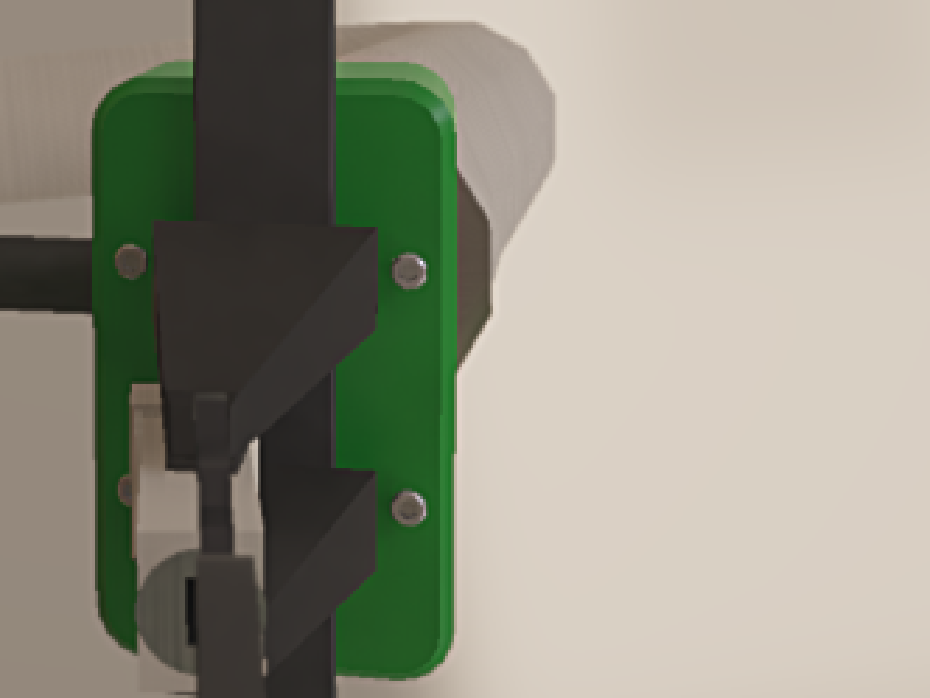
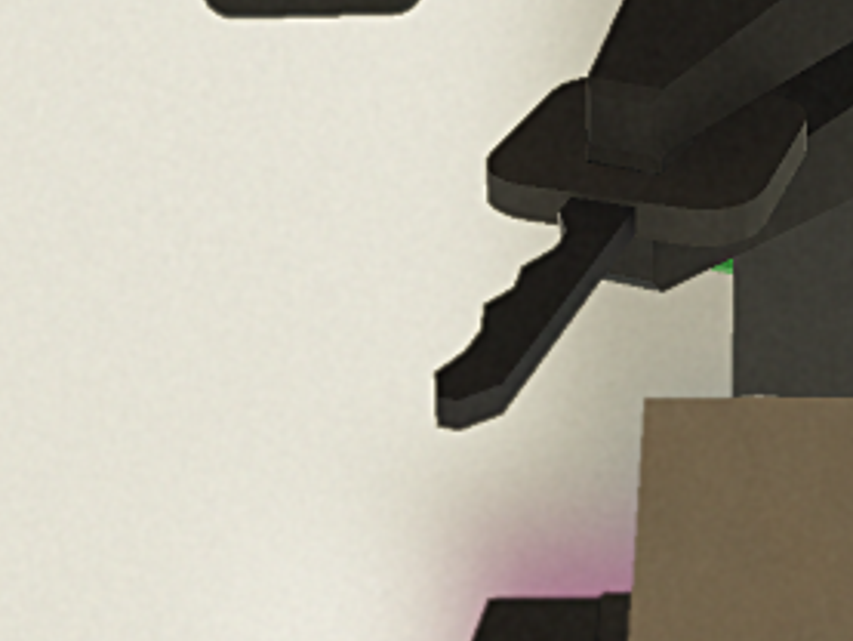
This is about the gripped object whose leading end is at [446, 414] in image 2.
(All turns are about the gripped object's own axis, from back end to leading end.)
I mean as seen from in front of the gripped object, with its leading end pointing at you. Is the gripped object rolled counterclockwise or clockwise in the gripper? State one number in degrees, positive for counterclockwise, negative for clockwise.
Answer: 0.0
